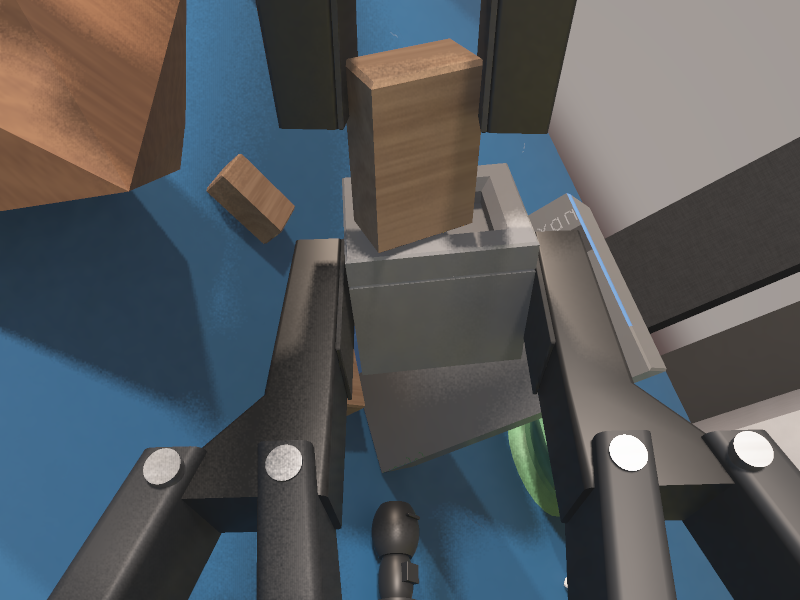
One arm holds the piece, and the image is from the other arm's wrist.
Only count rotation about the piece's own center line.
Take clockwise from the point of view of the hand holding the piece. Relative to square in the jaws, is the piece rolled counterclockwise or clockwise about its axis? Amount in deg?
counterclockwise, 30°
